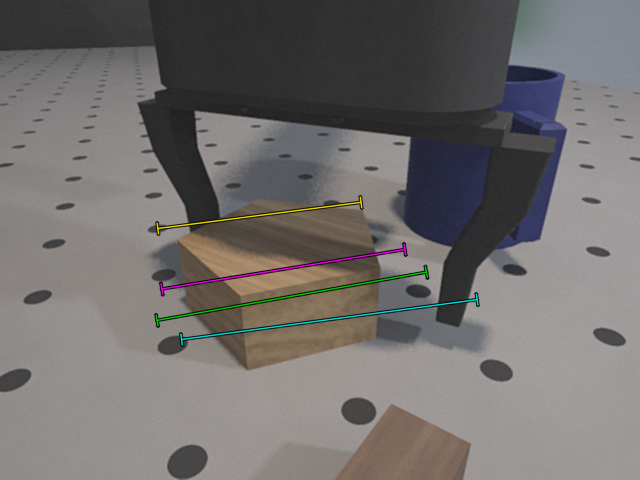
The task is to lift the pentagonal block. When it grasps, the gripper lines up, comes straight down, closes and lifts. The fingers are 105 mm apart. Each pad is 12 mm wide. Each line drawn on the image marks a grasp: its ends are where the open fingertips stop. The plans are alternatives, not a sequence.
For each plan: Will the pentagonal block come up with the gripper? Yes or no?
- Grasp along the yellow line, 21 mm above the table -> No
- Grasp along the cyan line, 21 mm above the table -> No
